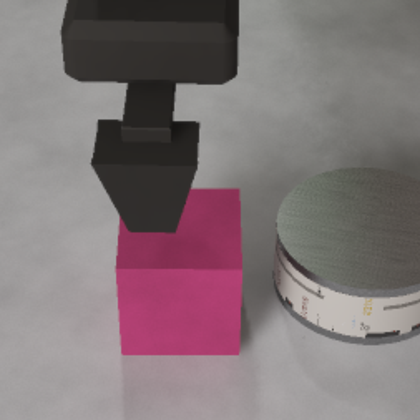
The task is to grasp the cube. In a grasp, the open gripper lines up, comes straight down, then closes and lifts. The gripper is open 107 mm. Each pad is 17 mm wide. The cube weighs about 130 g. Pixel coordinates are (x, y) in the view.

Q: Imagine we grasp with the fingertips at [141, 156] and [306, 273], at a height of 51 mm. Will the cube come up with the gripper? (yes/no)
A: no
